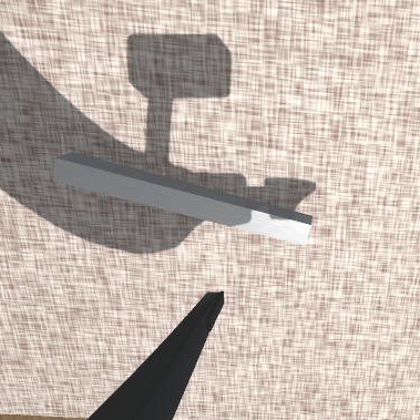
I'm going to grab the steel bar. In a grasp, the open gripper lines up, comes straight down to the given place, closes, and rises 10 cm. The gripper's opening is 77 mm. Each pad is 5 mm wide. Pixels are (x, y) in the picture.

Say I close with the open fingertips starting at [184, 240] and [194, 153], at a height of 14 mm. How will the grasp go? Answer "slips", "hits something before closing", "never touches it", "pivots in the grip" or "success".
success
